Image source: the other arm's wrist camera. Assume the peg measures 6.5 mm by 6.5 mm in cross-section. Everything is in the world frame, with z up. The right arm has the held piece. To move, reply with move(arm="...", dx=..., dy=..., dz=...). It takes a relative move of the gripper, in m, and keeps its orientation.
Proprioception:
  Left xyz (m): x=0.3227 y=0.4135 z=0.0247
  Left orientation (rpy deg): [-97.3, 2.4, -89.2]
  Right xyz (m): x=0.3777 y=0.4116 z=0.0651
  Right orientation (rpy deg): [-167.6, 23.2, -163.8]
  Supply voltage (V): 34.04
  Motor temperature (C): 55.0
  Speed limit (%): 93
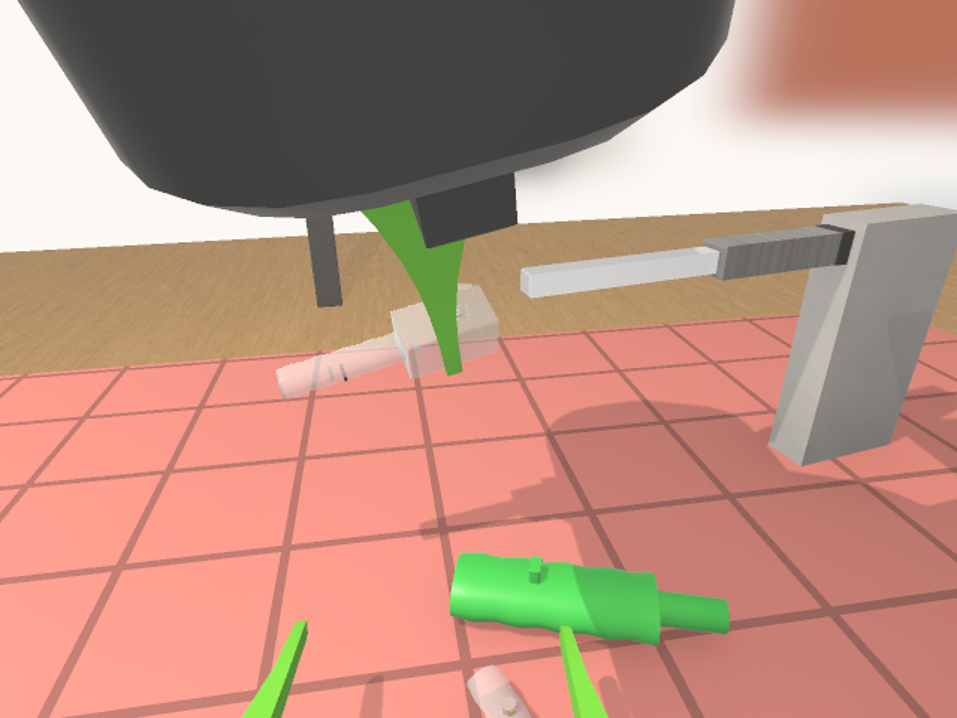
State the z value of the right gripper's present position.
0.0651
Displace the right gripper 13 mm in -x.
move(arm="right", dx=-0.0130, dy=0.0000, dz=0.0000)
